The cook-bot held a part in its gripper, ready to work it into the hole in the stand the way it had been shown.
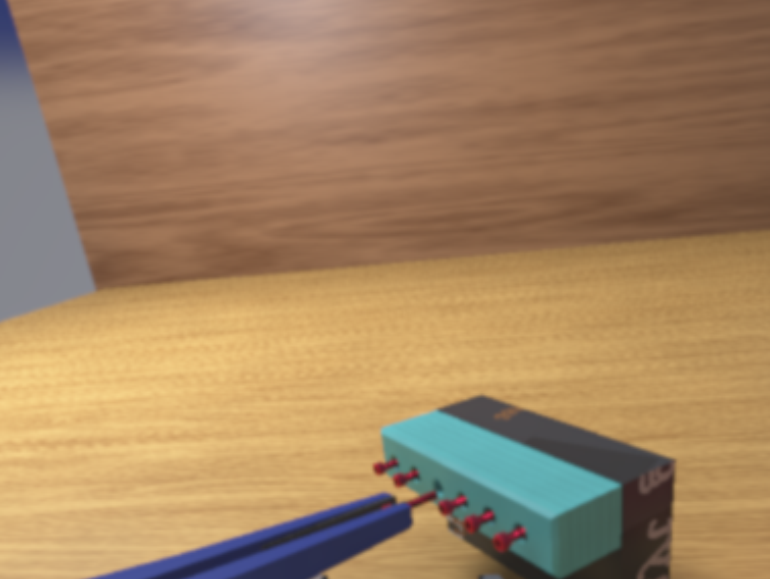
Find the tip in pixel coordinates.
[435, 494]
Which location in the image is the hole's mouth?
[437, 487]
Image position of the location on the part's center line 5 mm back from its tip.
[421, 500]
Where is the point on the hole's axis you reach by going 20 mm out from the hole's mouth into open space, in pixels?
[380, 509]
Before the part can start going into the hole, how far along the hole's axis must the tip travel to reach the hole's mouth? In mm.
2.3 mm
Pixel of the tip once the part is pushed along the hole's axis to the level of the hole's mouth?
[441, 492]
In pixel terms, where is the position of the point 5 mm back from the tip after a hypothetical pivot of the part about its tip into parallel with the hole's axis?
[421, 500]
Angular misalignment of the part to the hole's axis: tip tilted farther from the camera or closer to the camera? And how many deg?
Can't tell exactly from this view: probably between 21.0 deg closer and 14.0 deg farther. I'd look again from closer, or from another side.
